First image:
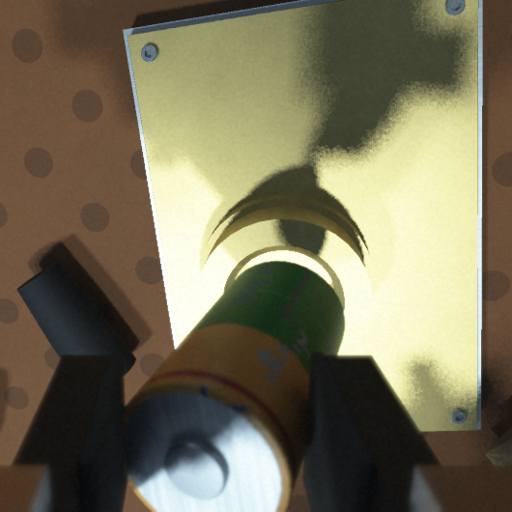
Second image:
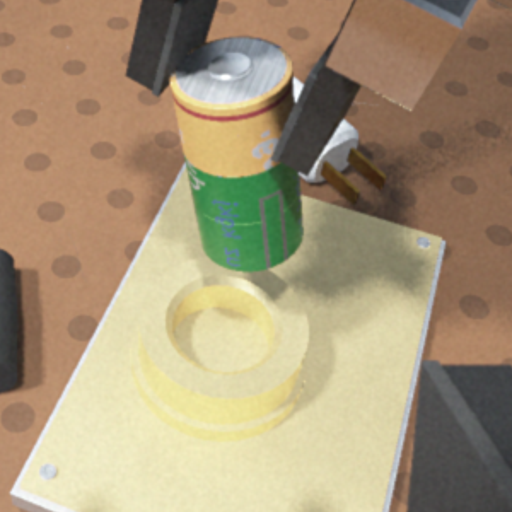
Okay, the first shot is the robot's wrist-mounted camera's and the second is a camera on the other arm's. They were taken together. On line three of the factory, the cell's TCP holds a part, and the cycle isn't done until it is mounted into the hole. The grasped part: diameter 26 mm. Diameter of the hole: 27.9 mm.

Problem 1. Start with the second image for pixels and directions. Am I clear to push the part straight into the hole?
No. Tilt the part's rear end 12 degrees to the right and 2 degrees toward the viewer, pivoting on its tip. Move the part 2.9 mm to the left and 8.4 mm toward the viewer. Then push it straight in.

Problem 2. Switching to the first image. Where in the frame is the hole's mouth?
[282, 303]

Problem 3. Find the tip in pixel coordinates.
[283, 317]

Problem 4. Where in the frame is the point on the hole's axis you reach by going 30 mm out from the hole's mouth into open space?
[280, 357]

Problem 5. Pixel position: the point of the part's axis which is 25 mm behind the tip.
[249, 376]

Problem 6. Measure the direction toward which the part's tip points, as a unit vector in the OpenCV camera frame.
[0.37, -0.31, 0.87]

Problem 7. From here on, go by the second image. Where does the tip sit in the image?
[251, 234]

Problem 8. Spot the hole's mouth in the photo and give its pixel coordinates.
[224, 322]

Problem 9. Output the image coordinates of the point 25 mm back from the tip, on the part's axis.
[241, 159]

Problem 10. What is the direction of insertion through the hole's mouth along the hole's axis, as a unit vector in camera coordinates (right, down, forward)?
[-0.05, 0.66, 0.75]

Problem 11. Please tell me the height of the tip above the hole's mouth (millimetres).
28.5

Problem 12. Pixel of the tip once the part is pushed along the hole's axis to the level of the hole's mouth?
[239, 300]

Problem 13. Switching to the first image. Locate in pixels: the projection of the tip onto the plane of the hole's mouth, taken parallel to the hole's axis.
[285, 271]

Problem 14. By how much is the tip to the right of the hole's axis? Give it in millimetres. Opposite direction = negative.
0.3

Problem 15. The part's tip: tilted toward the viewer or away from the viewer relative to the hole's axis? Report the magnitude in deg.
1 degree toward
